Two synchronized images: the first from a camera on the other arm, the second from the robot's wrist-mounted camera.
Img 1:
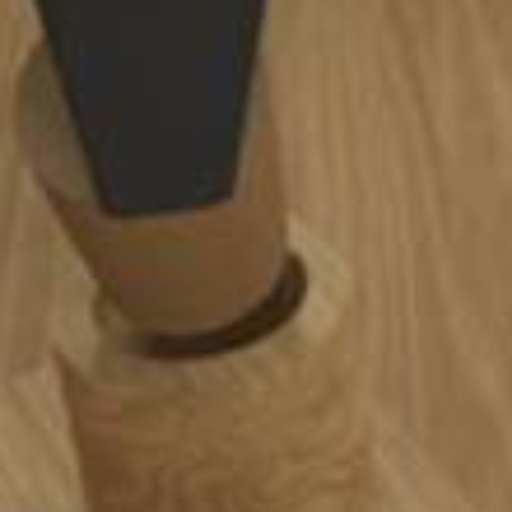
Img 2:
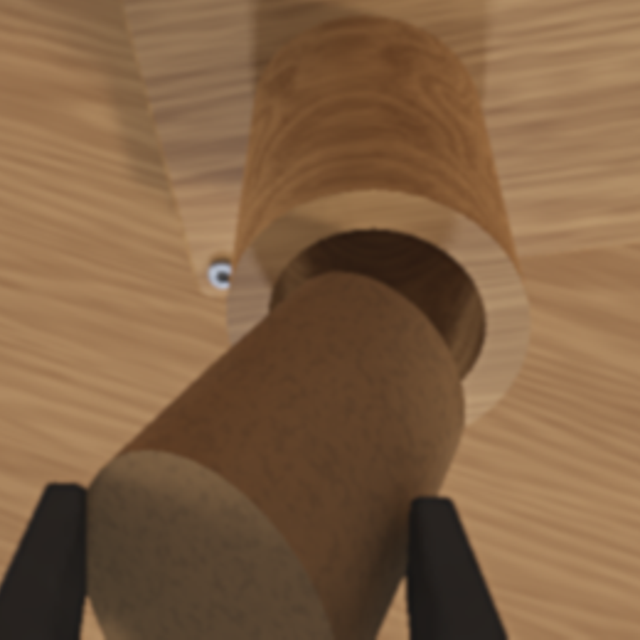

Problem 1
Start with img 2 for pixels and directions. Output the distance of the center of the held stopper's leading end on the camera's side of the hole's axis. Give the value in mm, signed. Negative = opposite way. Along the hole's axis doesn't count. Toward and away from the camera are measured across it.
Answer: 0
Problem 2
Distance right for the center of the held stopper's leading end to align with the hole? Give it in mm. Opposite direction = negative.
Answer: 1
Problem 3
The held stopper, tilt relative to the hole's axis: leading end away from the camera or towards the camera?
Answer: Away
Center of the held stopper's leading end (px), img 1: (191, 244)
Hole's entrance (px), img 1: (201, 293)
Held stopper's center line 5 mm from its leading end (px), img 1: (184, 224)
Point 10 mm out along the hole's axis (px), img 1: (189, 223)
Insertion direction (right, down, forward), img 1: [0.06, 0.89, 0.46]
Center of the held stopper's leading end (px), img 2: (367, 374)
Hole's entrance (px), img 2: (376, 322)
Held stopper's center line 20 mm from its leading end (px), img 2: (277, 500)
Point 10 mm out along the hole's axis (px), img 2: (379, 392)
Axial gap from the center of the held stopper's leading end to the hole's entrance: 8 mm
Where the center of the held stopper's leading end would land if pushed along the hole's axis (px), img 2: (365, 319)
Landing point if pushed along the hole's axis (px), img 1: (200, 300)
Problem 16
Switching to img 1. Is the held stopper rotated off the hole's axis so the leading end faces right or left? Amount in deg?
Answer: 5 degrees right
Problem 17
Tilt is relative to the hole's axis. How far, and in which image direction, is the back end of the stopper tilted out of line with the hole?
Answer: 5° to the left
